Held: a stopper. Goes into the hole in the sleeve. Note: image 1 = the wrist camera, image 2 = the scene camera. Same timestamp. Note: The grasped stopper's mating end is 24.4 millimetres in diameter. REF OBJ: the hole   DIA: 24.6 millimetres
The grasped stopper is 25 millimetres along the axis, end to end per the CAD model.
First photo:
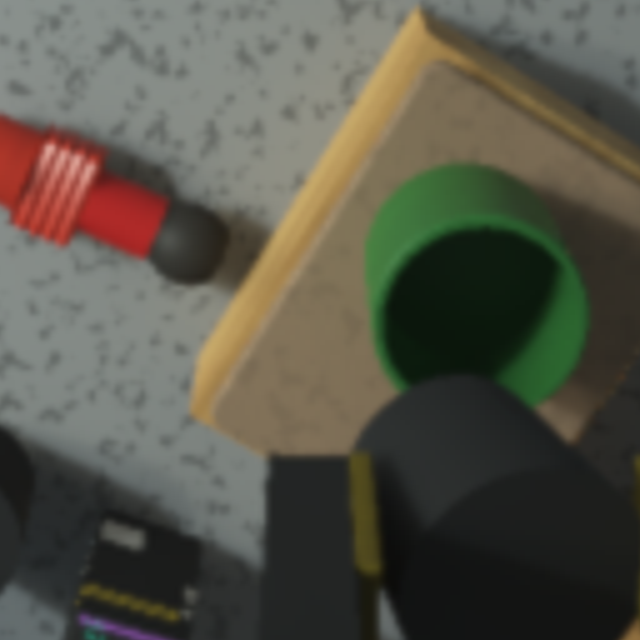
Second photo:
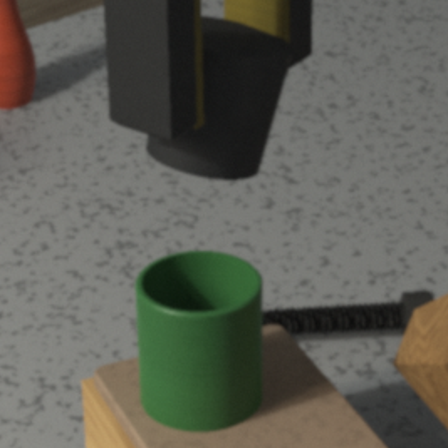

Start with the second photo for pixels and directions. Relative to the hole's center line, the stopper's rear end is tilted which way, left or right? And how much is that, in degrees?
right, 12 degrees

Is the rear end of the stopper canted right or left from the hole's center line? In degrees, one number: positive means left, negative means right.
-12

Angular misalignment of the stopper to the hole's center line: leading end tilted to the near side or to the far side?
near side

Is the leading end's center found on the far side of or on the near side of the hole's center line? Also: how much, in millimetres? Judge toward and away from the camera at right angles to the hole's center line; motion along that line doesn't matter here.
near side, 9.0 mm

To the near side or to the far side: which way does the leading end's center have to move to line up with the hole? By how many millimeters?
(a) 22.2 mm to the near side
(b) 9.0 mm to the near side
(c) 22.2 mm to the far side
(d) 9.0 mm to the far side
d

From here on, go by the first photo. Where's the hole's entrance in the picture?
(480, 322)

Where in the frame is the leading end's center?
(446, 472)

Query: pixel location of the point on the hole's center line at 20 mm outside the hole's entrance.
(496, 375)

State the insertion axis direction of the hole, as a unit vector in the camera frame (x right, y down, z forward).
[0.00, -0.38, 0.93]

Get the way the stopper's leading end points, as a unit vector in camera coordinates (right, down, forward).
[-0.23, -0.44, 0.86]

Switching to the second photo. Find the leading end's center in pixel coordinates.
(202, 158)

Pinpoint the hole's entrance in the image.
(199, 281)

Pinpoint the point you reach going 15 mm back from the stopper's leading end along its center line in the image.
(217, 86)

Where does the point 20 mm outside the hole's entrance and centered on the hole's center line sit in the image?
(197, 198)

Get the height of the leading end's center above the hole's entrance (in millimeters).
34.0 mm

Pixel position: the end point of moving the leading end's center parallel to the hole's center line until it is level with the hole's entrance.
(205, 303)

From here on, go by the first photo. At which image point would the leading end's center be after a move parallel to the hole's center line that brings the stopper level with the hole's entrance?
(427, 371)

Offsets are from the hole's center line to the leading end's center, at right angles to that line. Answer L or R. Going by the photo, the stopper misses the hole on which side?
L

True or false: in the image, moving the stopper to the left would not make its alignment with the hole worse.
False
